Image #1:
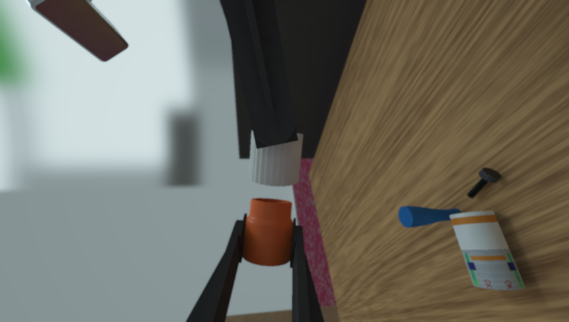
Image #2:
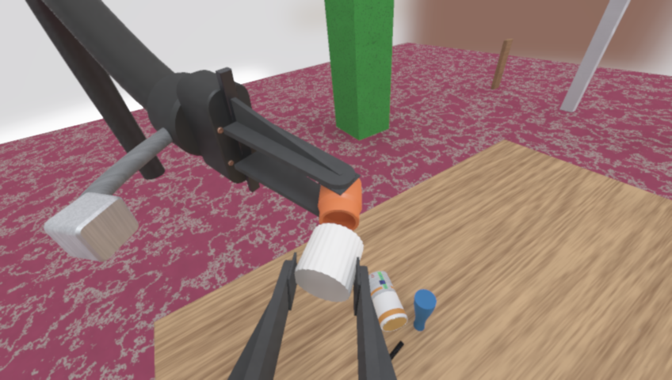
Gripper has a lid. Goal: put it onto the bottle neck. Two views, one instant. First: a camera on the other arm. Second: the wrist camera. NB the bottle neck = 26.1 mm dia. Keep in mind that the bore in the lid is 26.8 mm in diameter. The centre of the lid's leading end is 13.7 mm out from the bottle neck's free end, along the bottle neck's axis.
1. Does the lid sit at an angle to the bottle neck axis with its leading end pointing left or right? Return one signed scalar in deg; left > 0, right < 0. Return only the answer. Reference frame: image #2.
-14.9
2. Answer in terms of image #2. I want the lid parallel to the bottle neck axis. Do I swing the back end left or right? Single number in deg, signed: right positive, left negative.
14.9
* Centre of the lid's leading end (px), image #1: x=273, y=178
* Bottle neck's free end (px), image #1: x=271, y=200
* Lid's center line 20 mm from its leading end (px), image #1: x=276, y=147
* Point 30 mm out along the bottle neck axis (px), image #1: x=275, y=153
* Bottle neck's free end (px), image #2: x=339, y=222
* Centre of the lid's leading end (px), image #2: x=337, y=240
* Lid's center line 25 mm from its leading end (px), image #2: x=323, y=278
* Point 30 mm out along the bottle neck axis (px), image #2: x=336, y=265
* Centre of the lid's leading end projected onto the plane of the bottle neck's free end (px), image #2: x=339, y=222
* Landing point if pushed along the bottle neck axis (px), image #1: x=271, y=200
